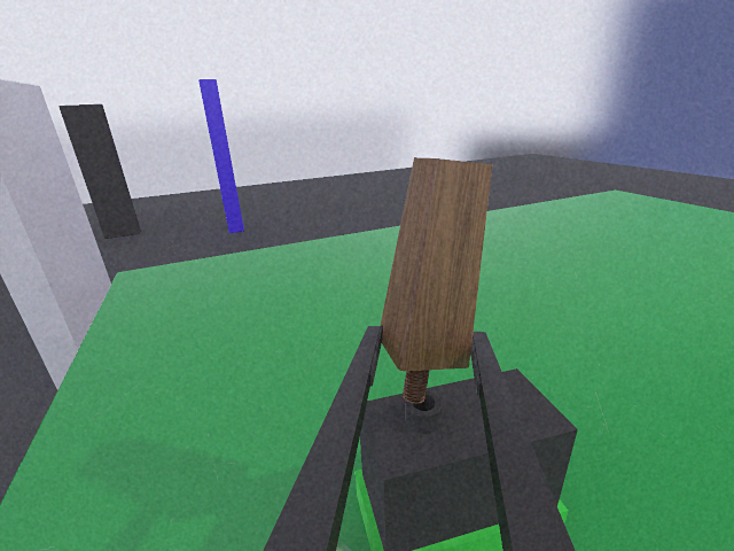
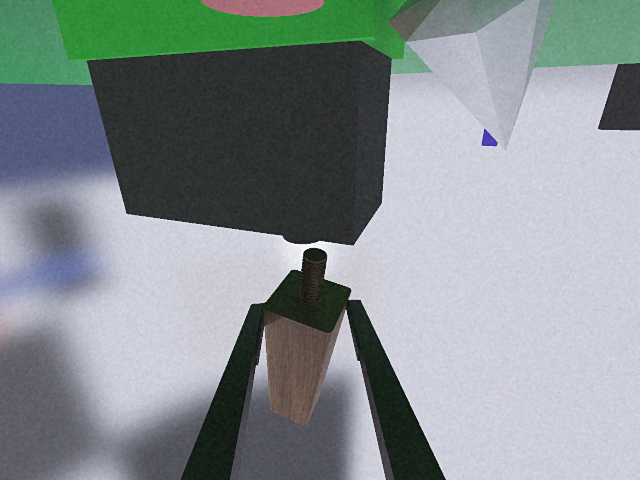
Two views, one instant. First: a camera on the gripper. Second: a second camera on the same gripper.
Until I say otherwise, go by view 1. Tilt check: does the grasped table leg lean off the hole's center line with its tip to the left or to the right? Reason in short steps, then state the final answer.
Tip at (413, 397)
50 mm back along its center line: (431, 288)
If it were straight, that would be at (415, 294)
The difference has a component of 15.8 px to the right
At about 2.63 px/mm, that's 15.8 / 2.63 = 6.0 mm
Its tail end leans asin(6.0 / 50) = 7° that way, so its tip points to the left
So: Left
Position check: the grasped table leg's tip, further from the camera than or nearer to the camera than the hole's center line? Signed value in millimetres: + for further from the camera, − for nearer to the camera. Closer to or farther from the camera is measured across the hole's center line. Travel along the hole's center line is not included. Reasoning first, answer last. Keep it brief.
View 1: tip at (413, 397), hole at (423, 402)
View 2: tip at (315, 254), hole at (303, 236)
Let g be the gap along the axis, d the offset away from view 1's camera, and s the offset to the right in view 1
s ≈ -4.3 mm
In view 1 it looks 1.6 mm out along the axis: 0.73 g + 0.68 d + 0.01 s = 1.6
In view 2 it looks 7.0 mm out along the axis: 0.92 g - 0.39 d - 0.01 s = 7.0
Solving: g = 5.9 mm, d = -3.9 mm
So: -3.9
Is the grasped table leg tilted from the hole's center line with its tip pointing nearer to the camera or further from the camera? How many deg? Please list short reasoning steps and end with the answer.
If it were straight, the grasped table leg would be seen about 48° from end-on
It's seen about 57° from end-on
Its tail end leans 57 - 48 = 9° further from the camera, so its tip points nearer to the camera
So: 9° nearer
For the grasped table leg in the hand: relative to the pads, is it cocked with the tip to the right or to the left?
Left
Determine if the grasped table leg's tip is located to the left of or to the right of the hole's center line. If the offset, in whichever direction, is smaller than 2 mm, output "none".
Left
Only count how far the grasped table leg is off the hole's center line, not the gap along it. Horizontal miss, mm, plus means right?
-4.3 mm
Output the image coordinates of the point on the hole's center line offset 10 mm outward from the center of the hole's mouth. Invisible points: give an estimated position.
(423, 384)
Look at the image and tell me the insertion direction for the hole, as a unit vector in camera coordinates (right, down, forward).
[0.04, 0.91, 0.42]
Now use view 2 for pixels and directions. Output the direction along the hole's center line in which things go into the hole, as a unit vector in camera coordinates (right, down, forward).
[-0.01, -0.91, -0.40]
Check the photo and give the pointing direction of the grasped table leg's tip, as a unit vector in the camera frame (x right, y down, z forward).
[0.11, -0.84, -0.53]
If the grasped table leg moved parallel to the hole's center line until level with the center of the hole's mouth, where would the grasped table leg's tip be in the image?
(315, 240)
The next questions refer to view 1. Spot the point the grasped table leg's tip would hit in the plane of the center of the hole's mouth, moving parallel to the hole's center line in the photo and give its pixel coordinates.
(413, 407)
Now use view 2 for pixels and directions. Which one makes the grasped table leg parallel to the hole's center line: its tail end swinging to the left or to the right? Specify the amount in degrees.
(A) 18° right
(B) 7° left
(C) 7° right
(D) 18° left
C
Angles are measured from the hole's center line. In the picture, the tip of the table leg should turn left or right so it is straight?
left
